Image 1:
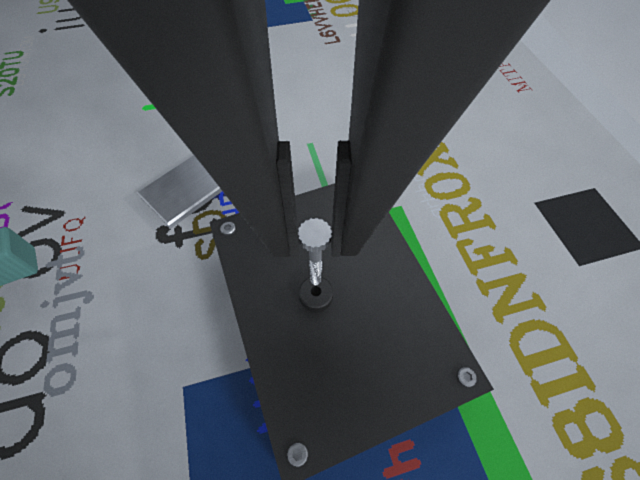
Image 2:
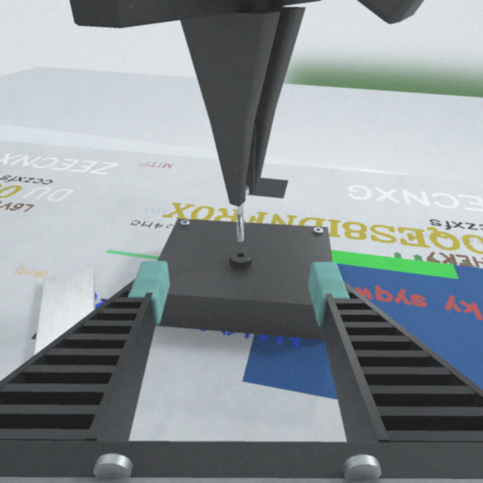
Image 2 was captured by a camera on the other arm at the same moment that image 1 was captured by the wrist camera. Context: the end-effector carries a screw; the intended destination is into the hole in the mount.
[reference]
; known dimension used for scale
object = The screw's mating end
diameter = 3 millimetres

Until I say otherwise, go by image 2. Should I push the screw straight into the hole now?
Yes. It's lined up and straight, so slide it straight in.
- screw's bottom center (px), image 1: (315, 280)
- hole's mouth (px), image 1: (316, 291)
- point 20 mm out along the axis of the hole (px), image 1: (315, 261)
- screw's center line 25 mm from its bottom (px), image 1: (314, 234)
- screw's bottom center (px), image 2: (240, 240)
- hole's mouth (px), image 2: (240, 255)
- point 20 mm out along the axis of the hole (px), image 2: (240, 217)
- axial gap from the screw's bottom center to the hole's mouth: 8.3 mm
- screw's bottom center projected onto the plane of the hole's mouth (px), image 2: (240, 255)
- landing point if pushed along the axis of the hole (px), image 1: (316, 291)
